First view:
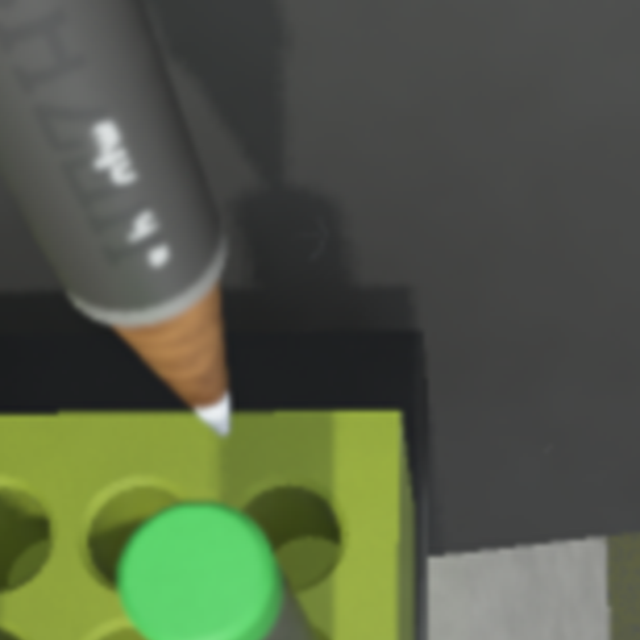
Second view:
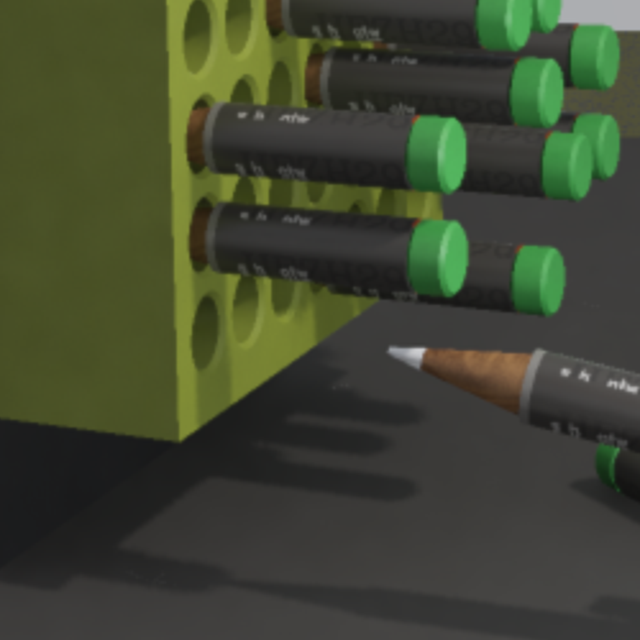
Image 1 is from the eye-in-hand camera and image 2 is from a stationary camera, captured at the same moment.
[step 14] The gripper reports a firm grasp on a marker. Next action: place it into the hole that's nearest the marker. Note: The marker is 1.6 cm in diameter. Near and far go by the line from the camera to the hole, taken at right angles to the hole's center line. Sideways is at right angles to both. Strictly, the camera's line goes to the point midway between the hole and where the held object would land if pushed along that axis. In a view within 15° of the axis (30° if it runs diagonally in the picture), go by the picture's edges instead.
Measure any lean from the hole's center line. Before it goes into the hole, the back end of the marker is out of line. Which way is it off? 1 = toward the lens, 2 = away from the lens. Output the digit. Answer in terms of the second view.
2
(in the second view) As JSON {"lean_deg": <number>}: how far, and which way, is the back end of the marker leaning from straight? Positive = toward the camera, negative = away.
{"lean_deg": -6}
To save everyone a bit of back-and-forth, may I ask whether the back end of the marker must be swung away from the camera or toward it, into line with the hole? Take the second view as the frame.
Toward
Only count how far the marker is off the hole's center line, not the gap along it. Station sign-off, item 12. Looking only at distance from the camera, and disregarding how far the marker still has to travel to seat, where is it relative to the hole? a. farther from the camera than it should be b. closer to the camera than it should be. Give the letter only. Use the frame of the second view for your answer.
a
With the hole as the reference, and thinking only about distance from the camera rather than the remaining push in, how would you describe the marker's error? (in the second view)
Further from the camera than the target
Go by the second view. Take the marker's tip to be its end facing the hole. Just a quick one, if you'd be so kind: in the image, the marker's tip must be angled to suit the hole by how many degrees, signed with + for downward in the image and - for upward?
+8°
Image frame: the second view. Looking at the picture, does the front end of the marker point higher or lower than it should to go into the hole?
higher
